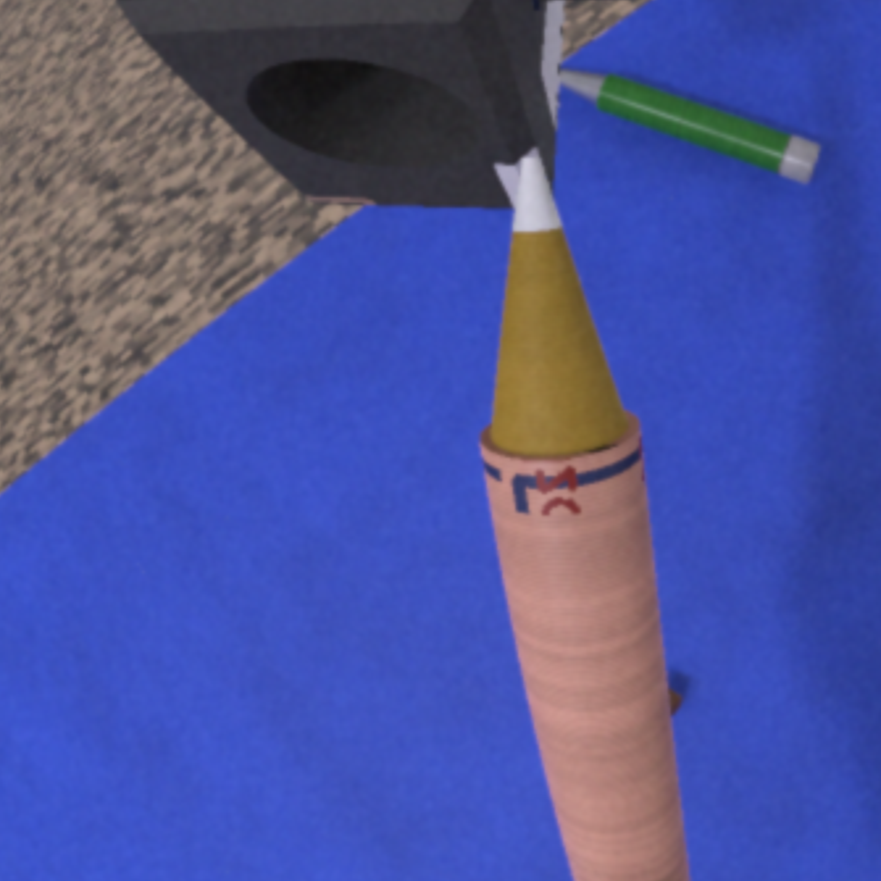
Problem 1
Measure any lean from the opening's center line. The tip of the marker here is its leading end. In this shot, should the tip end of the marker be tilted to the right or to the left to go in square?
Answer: It should be tilted to the right.

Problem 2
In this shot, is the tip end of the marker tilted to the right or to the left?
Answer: It's tilted to the left.

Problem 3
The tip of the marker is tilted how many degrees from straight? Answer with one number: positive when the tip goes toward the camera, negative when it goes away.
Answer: +21.3°

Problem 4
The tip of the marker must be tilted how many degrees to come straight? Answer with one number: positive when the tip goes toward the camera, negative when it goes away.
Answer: -21.3°

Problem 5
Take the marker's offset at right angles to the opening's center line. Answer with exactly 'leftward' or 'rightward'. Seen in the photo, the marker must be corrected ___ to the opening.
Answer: leftward
